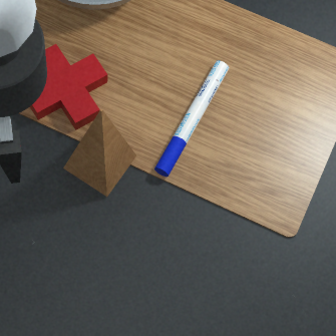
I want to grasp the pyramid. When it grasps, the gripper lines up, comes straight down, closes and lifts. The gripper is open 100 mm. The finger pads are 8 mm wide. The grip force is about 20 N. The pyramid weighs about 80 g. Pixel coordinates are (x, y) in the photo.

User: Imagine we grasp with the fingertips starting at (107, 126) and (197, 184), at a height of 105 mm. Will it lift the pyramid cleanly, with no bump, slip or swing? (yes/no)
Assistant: no
